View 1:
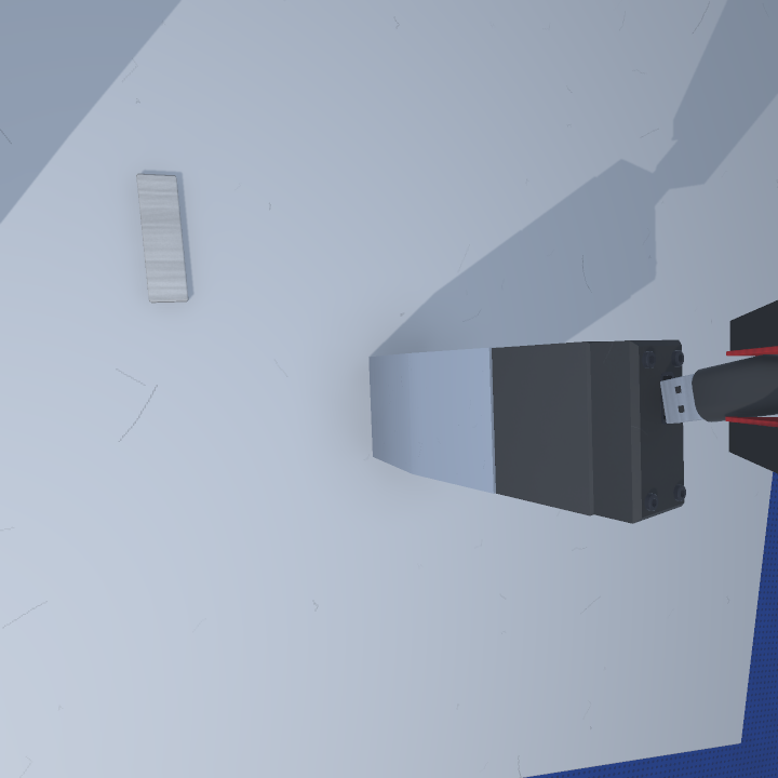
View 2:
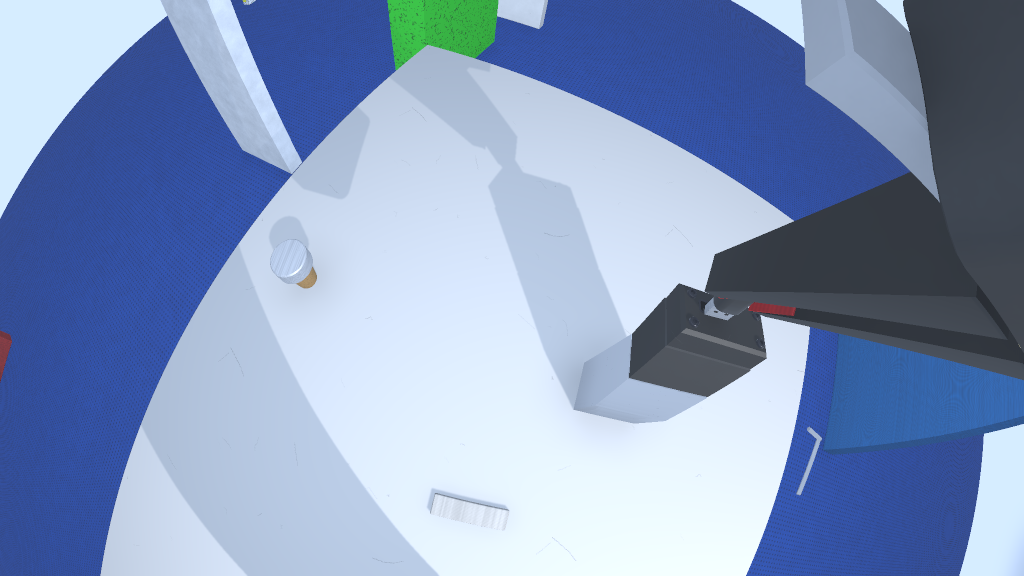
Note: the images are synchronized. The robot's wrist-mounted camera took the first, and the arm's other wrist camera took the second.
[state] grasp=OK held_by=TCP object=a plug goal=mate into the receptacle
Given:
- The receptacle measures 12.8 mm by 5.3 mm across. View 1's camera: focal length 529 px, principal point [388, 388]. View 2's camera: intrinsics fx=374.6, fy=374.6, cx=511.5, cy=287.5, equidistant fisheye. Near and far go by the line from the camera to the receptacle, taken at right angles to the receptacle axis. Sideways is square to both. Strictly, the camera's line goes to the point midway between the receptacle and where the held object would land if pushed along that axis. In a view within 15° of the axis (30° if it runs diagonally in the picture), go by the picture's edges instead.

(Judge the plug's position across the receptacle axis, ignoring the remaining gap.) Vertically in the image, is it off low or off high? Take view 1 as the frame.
Low
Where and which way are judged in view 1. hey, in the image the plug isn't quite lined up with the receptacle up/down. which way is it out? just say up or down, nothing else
down
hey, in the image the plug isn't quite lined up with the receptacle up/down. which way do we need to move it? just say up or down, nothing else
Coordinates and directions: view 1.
up
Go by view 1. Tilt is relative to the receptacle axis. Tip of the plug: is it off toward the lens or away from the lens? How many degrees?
Away from the lens, 15°
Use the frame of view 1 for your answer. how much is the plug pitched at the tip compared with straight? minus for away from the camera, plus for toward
-15°
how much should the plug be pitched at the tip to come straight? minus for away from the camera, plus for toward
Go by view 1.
+15°
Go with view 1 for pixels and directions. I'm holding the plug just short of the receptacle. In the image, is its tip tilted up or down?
Down
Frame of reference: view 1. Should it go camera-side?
No.
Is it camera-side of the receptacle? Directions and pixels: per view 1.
Yes.
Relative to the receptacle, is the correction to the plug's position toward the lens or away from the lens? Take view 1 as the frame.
Away from the lens
